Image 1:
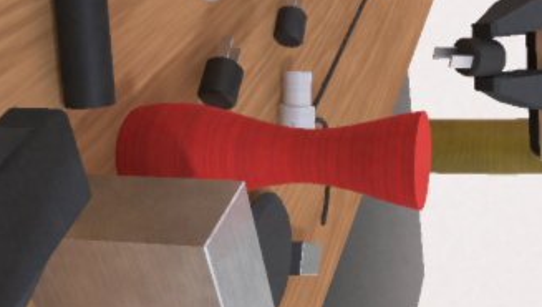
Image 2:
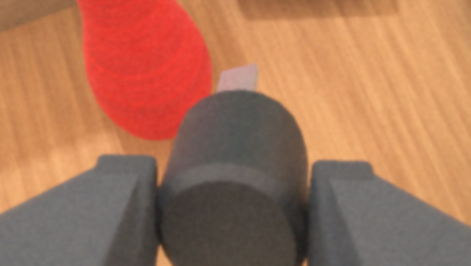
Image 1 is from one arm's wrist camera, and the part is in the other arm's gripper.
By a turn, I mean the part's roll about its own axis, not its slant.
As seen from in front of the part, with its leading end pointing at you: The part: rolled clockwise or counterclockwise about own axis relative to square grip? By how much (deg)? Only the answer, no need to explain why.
Clockwise, 19 degrees
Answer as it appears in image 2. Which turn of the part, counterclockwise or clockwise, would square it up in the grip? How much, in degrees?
Clockwise, 19 degrees
